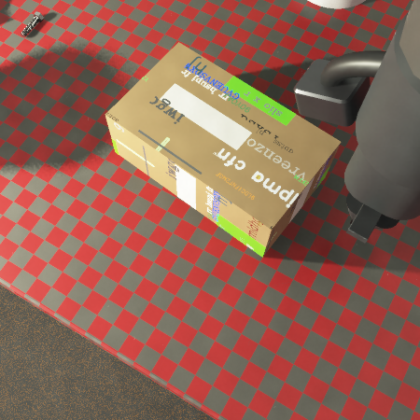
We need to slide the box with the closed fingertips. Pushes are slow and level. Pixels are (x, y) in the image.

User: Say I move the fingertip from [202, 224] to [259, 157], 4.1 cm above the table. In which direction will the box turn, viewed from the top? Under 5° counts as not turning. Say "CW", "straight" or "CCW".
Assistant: CCW
